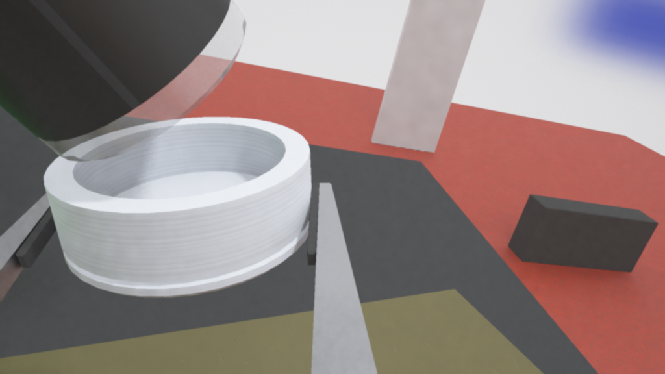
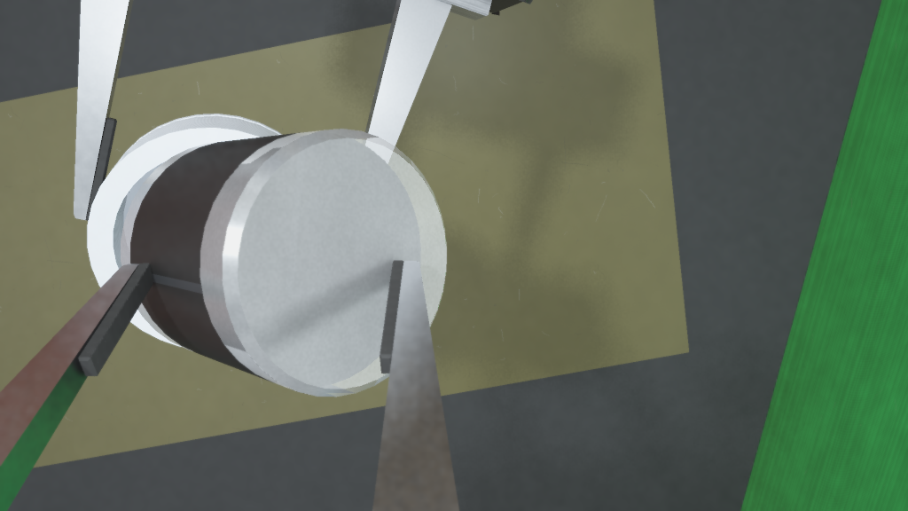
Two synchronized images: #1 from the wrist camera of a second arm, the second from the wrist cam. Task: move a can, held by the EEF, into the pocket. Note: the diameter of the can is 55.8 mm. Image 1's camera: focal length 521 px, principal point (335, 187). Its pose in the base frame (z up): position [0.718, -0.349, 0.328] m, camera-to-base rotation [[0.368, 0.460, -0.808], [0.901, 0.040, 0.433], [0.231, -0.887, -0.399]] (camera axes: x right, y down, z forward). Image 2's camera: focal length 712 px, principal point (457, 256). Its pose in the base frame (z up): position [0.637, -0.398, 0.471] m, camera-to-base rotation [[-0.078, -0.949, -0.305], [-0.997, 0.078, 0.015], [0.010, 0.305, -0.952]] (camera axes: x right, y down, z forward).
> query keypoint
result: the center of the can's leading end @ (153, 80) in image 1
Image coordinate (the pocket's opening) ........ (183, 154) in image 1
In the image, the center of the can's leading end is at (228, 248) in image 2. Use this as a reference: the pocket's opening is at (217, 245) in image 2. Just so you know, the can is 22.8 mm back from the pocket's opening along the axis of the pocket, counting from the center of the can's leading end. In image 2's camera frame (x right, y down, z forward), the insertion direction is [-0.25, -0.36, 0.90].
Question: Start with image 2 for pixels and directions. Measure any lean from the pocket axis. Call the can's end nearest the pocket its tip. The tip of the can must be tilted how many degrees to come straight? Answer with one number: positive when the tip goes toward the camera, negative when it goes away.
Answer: +20°

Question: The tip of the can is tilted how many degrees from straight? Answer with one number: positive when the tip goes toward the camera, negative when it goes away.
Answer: -20°

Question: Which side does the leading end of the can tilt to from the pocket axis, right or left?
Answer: Left

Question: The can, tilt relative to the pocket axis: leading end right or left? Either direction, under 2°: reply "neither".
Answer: Left

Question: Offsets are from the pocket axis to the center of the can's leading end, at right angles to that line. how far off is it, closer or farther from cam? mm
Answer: closer, 8 mm

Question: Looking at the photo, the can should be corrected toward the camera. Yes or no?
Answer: No
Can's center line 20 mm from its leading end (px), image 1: (94, 12)
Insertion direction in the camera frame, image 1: [0.02, 0.91, 0.42]
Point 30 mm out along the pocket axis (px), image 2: (211, 285)
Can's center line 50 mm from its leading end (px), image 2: (334, 262)
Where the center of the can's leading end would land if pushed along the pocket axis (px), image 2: (231, 221)
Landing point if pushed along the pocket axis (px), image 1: (167, 165)
